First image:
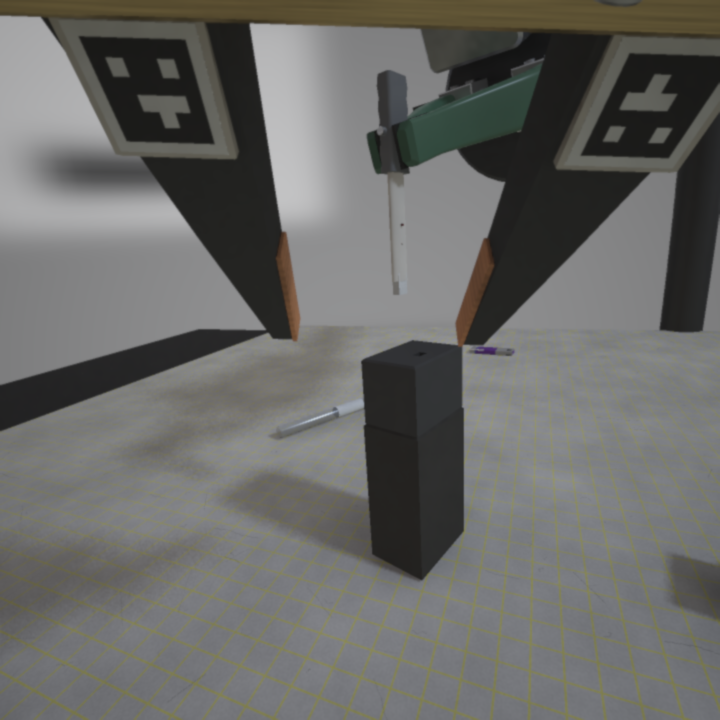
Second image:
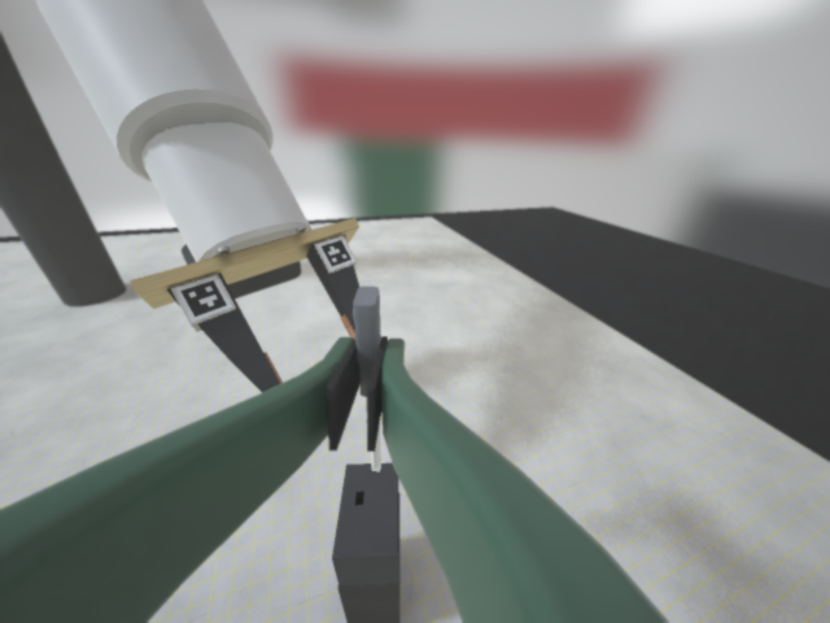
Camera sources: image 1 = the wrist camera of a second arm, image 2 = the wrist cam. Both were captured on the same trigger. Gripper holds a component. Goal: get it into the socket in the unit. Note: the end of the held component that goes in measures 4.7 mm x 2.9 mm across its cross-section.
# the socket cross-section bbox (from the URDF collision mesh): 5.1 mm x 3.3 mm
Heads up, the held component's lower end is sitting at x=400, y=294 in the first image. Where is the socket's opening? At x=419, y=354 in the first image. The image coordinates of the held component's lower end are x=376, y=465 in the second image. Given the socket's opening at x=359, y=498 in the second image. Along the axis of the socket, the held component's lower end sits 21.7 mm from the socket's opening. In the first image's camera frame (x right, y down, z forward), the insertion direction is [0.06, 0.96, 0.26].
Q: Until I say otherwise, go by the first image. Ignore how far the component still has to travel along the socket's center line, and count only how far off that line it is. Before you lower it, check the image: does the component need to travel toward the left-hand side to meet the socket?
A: No

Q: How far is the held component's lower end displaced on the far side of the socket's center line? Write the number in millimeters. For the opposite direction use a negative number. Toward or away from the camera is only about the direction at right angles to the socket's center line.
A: +4.1

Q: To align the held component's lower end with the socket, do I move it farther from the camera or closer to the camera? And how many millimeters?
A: 4.1 mm closer

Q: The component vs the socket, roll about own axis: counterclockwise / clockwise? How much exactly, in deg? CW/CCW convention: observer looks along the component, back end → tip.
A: 2° clockwise
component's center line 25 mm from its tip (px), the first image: x=397, y=222
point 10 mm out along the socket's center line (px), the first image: x=418, y=327
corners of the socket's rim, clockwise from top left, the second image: x=356, y=491, x=364, y=491, x=363, y=505, x=354, y=505
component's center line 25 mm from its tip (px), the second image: x=373, y=419
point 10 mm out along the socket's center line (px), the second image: x=357, y=484
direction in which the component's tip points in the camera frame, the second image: [-0.03, 0.86, 0.51]
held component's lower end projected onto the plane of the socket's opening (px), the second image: x=378, y=497
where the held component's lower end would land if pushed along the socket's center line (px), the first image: x=402, y=351
